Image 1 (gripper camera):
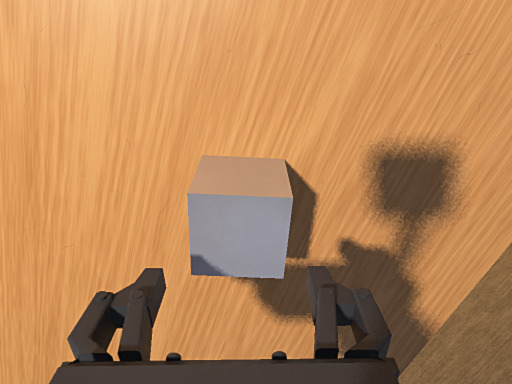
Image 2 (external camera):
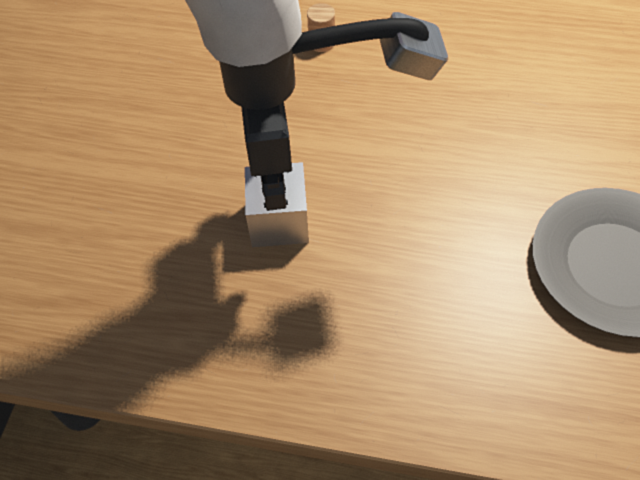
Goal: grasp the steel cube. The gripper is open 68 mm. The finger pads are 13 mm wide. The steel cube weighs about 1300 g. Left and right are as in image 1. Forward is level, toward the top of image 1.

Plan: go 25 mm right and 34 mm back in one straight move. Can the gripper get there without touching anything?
Yes.
